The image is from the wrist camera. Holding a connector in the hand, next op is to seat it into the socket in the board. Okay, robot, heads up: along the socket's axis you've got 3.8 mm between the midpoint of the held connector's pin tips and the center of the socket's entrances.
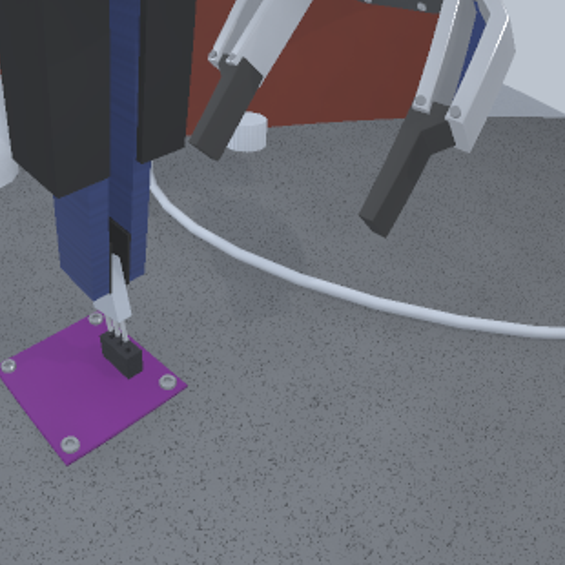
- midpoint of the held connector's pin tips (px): (118, 334)
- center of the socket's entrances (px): (120, 342)
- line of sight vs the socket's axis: 45 degrees
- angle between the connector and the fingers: 20 degrees
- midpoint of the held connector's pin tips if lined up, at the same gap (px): (119, 335)
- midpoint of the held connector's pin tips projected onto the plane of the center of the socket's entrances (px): (119, 341)

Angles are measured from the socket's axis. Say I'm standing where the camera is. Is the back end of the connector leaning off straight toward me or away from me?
Away

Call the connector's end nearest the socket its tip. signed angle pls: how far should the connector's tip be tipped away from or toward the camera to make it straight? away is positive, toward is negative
+9°

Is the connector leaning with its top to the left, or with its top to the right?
Top to the left

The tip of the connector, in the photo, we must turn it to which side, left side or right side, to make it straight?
left
